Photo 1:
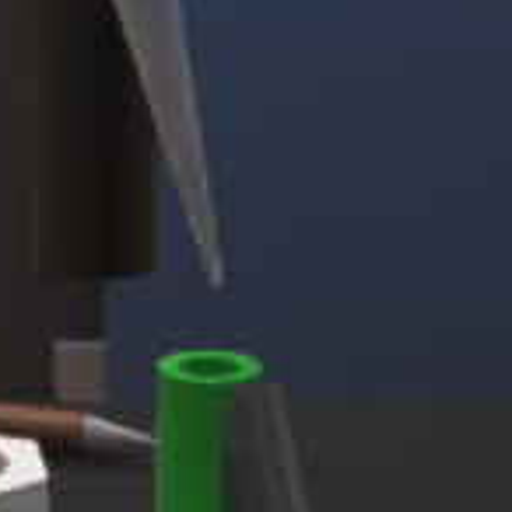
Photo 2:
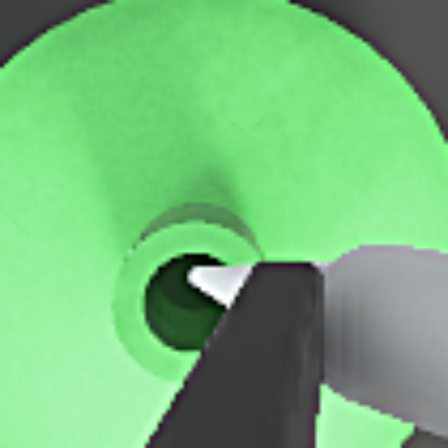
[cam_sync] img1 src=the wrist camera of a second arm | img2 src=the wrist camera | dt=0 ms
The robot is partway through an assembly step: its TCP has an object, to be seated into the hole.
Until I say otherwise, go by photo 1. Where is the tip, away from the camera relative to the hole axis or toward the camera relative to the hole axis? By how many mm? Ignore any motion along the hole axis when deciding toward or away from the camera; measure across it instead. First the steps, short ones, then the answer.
Tip at x=217, y=284, hole at x=209, y=366
Gap along the axis ≈ 10.8 mm
Pushed straight in, it lands at x=215, y=373
Its miss has a component of 7.2 px toward the camera
Scale that way ≈ 2.6 px/mm
Offset = 7.2 / 2.6 = 2.8 mm
Answer: Toward, 2.8 mm

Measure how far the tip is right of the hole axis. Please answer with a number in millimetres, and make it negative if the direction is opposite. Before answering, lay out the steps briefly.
Tip at x=217, y=284, hole at x=209, y=366
Gap along the axis ≈ 10.8 mm
Pushed straight in, it lands at x=215, y=373
Its miss has a component of 6.0 px right
Scale that way ≈ 8.55 px/mm
Offset = 6.0 / 8.55 = 0.7 mm
Answer: 0.7

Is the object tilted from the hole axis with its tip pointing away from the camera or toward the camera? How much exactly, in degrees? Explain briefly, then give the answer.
If it were straight, the object would be seen about 75° from end-on
It's seen about 69° from end-on
Its rear end leans 75 - 69 = 6° toward the camera, so its tip points away from the camera
Answer: Away, 6°

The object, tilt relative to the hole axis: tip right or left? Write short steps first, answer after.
Tip at x=217, y=284
30 mm back along its center line: x=153, y=27
If it were straight, that would be at x=225, y=13
The difference has a component of 70.8 px left
At about 9.4 px/mm, that's 70.8 / 9.4 = 7.5 mm
Its rear end leans asin(7.5 / 30) = 14° that way, so its tip points right
Answer: Right
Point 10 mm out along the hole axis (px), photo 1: x=211, y=284
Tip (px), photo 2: x=199, y=276
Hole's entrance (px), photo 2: x=193, y=302
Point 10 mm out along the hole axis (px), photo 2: x=192, y=315
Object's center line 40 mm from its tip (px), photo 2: x=398, y=329
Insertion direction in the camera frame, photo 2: [-0.12, 0.11, 0.99]
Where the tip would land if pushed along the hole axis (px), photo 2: x=200, y=265
